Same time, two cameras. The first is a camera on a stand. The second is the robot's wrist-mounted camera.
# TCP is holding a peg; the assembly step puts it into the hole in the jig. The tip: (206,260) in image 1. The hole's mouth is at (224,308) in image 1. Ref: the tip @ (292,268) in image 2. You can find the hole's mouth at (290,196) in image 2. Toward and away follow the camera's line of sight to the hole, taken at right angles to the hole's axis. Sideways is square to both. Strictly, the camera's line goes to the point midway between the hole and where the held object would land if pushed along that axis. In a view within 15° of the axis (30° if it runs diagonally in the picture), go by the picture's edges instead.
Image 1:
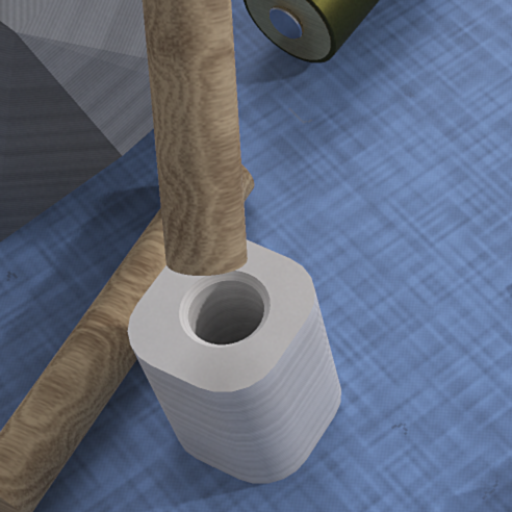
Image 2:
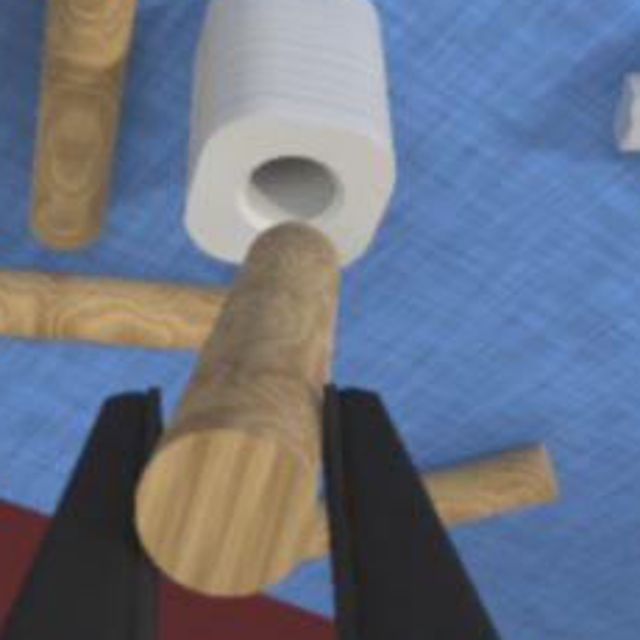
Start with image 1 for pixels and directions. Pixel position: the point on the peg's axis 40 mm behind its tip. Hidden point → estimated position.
(189,27)

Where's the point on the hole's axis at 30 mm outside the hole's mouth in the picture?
(187,209)

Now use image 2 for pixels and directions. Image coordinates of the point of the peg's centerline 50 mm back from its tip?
(264,369)

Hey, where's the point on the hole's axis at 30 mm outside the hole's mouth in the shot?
(294,346)

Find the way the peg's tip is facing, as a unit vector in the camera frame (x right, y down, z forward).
[0.08, -0.27, 0.96]

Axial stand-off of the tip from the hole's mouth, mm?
15 mm

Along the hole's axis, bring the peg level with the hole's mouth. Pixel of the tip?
(290,196)

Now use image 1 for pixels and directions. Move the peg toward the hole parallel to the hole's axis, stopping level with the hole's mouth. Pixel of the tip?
(224,308)

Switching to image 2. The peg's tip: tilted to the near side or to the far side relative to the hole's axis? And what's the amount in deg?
Far side, 34°

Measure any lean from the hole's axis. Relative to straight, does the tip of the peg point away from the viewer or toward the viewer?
away

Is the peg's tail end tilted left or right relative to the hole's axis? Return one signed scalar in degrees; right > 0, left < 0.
-4

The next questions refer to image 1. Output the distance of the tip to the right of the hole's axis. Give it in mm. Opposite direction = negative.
0
